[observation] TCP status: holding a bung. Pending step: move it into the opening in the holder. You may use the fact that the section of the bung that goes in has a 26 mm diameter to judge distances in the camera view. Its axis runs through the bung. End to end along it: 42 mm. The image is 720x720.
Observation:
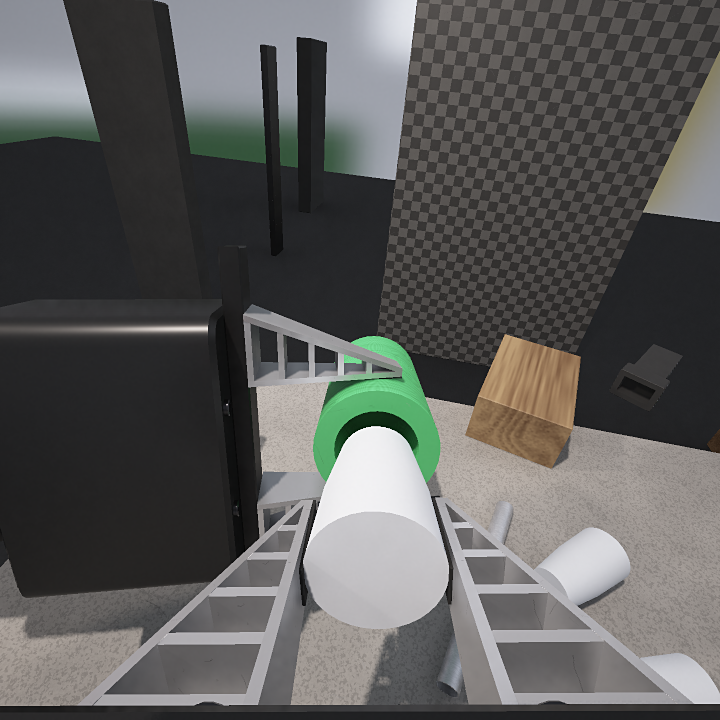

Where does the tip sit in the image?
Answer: (376, 459)
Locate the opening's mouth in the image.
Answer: (376, 450)
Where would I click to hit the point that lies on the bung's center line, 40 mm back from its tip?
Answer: (375, 566)
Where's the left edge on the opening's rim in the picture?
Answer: (334, 451)
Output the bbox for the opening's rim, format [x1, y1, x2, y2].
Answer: [334, 411, 418, 486]
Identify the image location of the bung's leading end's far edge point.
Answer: (377, 491)
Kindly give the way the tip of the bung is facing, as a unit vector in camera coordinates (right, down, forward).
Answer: [0.05, -0.30, 0.95]
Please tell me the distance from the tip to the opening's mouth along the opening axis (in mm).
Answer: 12 mm
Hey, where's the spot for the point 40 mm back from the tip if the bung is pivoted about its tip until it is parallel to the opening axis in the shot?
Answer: (381, 566)
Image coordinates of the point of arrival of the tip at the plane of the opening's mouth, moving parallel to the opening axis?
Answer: (375, 439)
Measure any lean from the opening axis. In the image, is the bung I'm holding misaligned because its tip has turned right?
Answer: Yes
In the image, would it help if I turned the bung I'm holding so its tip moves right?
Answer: No
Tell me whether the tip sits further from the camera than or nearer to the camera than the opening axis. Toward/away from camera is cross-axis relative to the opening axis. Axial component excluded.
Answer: Nearer
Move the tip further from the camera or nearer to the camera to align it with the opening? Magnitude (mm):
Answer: Further, 4 mm
